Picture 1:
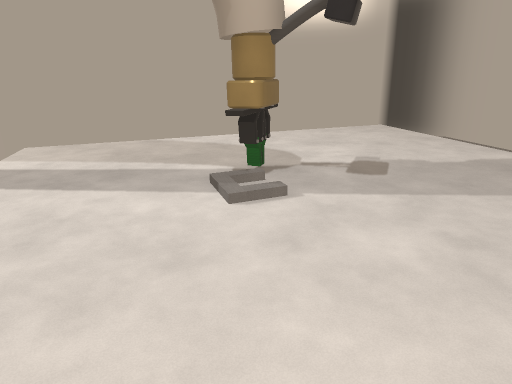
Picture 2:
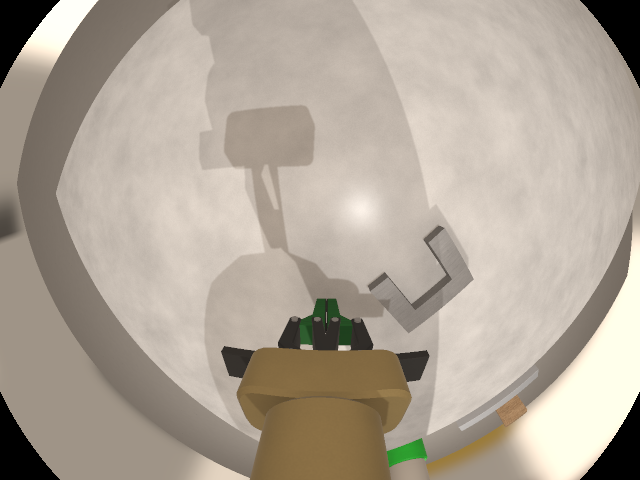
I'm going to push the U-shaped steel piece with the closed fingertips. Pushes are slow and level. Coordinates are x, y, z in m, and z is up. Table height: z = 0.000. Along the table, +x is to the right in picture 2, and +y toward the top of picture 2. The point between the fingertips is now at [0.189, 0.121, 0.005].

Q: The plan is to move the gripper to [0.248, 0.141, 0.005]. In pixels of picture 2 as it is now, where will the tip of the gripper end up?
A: [400, 284]

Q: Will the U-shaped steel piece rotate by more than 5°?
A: Yes.

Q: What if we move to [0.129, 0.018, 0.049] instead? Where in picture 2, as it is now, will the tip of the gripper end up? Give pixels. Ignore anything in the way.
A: [261, 414]
